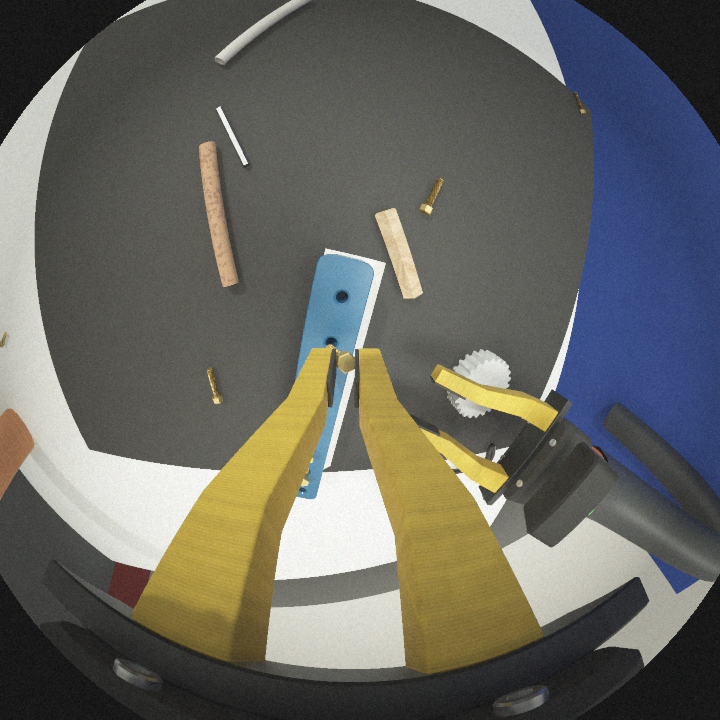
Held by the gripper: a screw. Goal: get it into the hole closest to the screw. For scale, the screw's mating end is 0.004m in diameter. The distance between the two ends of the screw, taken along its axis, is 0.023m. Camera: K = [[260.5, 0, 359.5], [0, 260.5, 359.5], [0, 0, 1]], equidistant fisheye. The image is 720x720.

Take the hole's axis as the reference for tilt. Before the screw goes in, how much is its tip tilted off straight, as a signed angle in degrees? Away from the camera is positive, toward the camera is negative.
+14°
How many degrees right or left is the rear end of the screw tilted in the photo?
17° right.
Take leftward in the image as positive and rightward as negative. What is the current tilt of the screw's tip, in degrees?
17°
